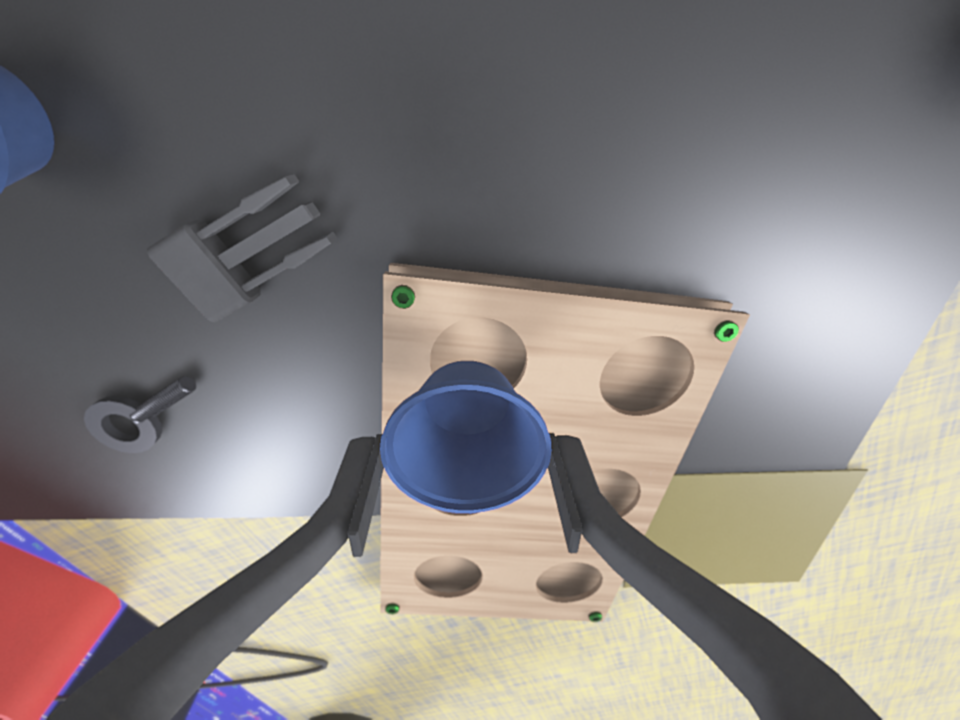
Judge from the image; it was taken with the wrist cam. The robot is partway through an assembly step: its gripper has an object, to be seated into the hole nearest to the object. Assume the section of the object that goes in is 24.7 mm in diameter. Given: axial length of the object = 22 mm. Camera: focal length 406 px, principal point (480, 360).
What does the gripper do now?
Move the object 3.6 mm right and 2.4 mm towards the camera. Then push it straight in.
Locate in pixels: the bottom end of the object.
(467, 399)
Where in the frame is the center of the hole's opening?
(478, 362)
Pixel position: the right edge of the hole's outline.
(527, 360)
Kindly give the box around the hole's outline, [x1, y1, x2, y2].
[429, 317, 527, 402]
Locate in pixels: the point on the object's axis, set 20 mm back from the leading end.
(466, 451)
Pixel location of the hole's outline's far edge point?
(479, 402)
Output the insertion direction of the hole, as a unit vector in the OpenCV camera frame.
[-0.03, -0.49, 0.87]
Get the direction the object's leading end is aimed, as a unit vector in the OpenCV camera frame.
[-0.02, -0.50, 0.86]
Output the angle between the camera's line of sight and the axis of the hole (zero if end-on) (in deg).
29°
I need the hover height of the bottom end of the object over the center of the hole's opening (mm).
16.1 mm
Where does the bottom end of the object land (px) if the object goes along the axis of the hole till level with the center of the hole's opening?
(467, 369)
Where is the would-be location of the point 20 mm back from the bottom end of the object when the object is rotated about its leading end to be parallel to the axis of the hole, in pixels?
(467, 449)
